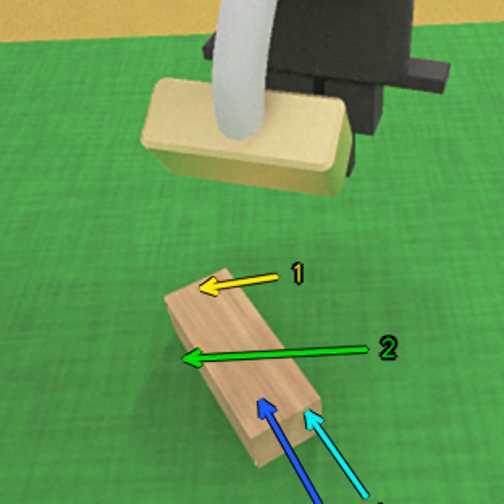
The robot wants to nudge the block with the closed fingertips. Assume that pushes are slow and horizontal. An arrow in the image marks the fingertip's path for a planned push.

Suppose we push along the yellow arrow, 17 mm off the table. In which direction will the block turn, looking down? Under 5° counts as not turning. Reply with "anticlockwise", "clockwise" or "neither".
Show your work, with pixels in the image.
The push goes from (275, 276) to (202, 288).
In the image, it goes mostly left.
The center of mass is at (240, 361). Projected to the push's height, it's at (239, 355).
The push's line passes above the center of mass.
Pushing left, above the center of mass, turns it counterclockwise.
Answer: anticlockwise
